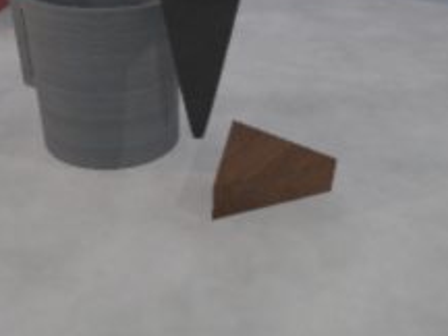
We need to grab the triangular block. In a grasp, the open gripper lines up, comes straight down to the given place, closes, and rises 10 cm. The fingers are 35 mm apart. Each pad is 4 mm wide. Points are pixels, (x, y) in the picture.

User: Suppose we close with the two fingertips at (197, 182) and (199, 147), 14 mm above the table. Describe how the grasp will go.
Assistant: The fingers miss it, and close on air.
